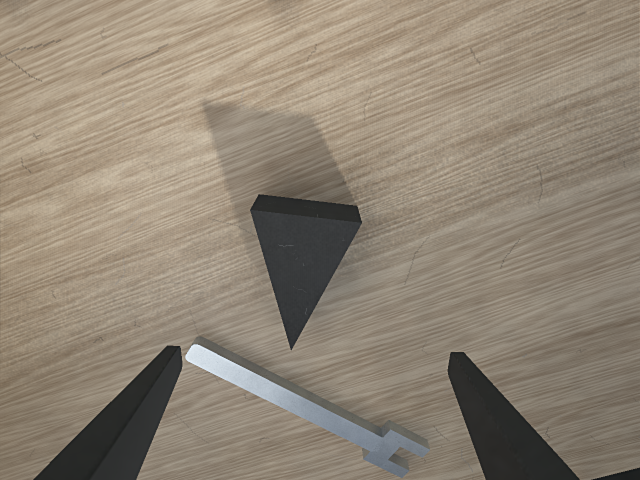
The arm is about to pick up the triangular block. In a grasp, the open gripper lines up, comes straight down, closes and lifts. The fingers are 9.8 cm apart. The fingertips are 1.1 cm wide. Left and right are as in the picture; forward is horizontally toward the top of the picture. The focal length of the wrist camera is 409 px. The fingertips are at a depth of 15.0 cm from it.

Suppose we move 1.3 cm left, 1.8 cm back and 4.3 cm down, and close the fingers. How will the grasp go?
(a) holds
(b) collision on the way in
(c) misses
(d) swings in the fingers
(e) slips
c

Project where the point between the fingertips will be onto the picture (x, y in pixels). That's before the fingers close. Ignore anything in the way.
(290, 333)

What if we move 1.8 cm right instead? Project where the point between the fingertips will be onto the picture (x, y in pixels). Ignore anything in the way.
(364, 358)

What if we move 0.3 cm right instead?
(324, 358)
